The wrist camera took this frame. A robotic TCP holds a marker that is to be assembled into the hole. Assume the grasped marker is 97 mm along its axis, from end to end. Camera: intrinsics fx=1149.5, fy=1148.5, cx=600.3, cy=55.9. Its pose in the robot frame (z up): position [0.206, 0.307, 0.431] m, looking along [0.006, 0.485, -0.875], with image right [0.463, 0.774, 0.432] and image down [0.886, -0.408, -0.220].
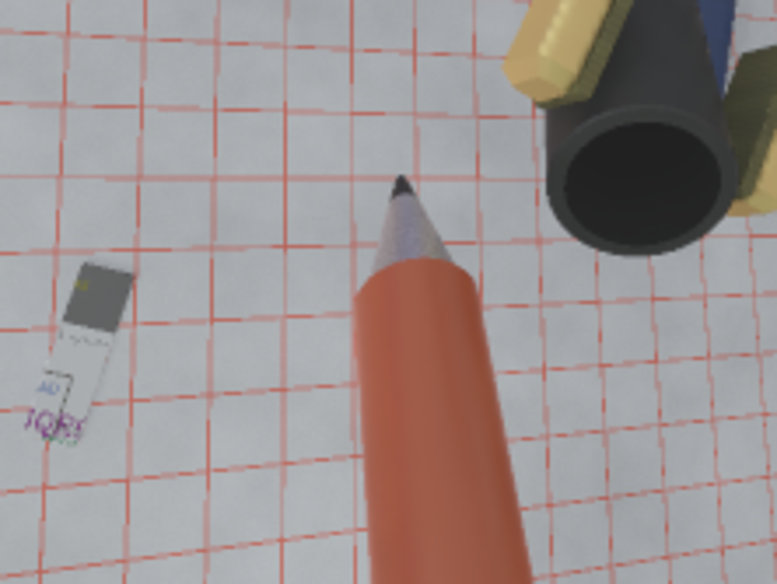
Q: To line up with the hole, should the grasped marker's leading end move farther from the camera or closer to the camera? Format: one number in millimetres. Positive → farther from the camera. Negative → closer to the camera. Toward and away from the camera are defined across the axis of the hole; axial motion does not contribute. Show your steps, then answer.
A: Leading end at [401, 179], hole at [642, 186]
Gap along the axis ≈ 2.6 mm
Pushed straight in, it lands at [403, 166]
Its miss has a component of 19.2 px closer to the camera
Scale that way ≈ 6.31 px/mm
Offset = 19.2 / 6.31 = 3.0 mm
Answer: 3.0
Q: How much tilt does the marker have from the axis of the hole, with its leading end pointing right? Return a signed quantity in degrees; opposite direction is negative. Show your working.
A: Leading end at [401, 179]
50 mm back along its center line: [446, 535]
If it were straight, that would be at [344, 543]
The difference has a component of 101.3 px right
At about 11.77 px/mm, that's 101.3 / 11.77 = 8.6 mm
Its tail end leans asin(8.6 / 50) = 10° that way, so its leading end points left
Answer: -10
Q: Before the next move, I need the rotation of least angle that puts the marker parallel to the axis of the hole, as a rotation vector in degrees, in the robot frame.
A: [7, -1, -7]
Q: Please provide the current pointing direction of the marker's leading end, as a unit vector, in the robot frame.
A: [-0.57, 0.44, -0.70]
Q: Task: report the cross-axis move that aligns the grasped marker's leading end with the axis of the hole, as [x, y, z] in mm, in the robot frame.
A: [16.4, 23.6, 9.1]
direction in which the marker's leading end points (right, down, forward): [-0.22, -0.53, 0.82]
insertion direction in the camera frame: [-0.05, -0.53, 0.85]
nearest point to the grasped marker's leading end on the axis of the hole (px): [644, 199]
